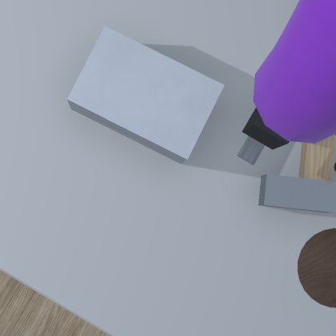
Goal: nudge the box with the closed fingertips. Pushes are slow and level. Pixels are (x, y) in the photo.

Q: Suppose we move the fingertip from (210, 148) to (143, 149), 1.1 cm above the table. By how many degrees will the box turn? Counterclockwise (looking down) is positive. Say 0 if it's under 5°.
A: -26
